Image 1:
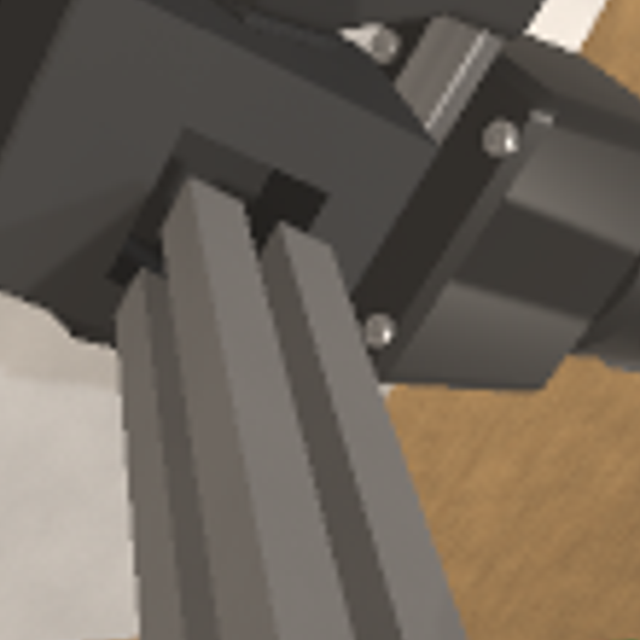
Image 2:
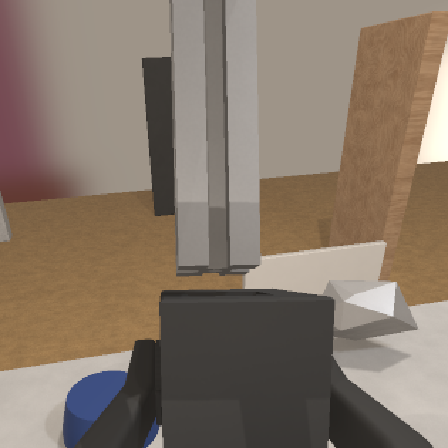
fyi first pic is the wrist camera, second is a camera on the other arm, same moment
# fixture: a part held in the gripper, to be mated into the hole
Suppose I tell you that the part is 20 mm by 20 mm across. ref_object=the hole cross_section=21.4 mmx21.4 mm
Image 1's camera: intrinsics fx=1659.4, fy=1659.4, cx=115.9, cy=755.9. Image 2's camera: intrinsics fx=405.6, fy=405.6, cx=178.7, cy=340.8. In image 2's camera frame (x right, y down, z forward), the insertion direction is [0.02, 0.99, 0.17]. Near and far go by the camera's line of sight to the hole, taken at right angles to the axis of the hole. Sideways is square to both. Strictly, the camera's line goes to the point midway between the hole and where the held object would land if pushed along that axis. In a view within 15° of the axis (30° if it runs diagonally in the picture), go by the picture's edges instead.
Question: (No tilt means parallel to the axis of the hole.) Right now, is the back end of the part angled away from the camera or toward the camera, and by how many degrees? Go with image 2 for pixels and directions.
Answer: Away from the camera, 8 degrees
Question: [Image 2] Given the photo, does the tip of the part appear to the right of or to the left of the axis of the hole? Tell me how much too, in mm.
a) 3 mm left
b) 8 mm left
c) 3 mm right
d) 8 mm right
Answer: a
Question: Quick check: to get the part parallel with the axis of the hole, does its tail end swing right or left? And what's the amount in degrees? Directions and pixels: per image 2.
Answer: Right, 1°
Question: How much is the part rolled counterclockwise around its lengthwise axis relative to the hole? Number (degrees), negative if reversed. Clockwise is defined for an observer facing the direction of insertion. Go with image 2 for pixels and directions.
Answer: 0
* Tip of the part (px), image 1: x=221, y=282
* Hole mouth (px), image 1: x=217, y=236
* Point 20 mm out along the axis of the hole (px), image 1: x=251, y=309
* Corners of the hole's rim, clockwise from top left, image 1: x=184, y=126, x=330, y=194, x=246, y=337, x=105, y=278
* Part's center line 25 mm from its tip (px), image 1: x=239, y=370
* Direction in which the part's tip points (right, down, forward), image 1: [-0.03, -0.63, 0.78]
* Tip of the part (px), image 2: x=214, y=270
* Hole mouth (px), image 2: x=225, y=293
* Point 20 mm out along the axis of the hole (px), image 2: x=226, y=217
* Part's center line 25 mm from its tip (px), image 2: x=212, y=176
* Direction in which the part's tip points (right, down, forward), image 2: [0.02, 1.00, 0.03]
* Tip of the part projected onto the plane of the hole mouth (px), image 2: x=214, y=294
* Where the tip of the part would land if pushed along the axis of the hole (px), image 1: x=211, y=260
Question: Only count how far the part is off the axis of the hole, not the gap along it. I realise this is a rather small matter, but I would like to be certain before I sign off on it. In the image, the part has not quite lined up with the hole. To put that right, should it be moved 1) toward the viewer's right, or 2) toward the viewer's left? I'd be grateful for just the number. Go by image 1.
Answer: 1
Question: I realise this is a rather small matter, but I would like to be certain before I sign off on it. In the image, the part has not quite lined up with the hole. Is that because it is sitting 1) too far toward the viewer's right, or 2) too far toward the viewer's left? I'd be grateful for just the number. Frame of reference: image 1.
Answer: 2
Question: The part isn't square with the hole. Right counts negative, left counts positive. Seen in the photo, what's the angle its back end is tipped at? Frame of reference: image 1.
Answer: 5°
